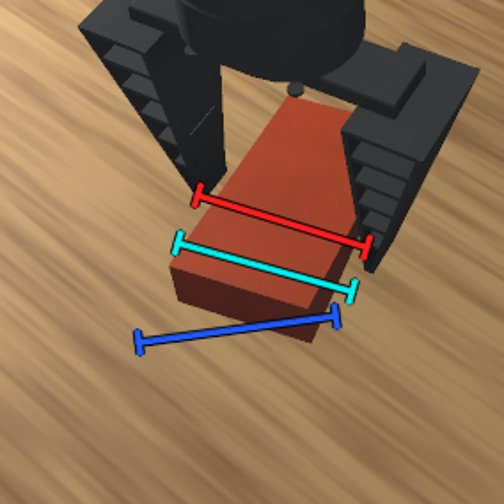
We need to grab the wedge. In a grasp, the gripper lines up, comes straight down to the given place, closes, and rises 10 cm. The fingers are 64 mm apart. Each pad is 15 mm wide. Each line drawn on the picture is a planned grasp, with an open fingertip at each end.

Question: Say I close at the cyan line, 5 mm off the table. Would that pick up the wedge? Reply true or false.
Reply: true
